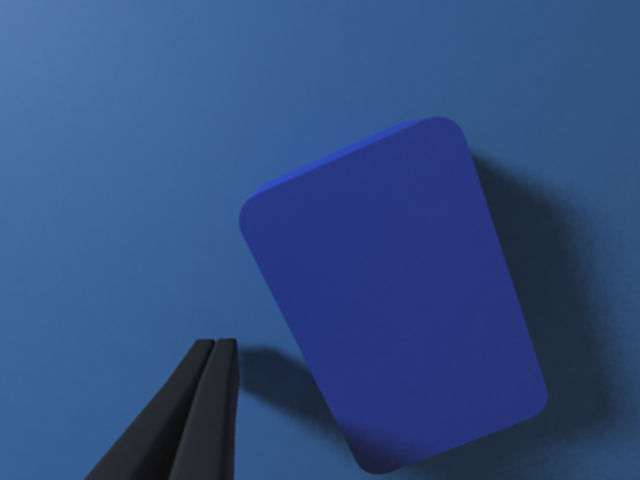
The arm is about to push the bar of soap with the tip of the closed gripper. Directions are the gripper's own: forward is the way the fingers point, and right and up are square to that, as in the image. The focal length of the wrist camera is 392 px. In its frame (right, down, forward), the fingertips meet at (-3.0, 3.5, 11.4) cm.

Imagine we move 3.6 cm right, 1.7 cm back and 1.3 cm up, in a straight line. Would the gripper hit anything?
Yes
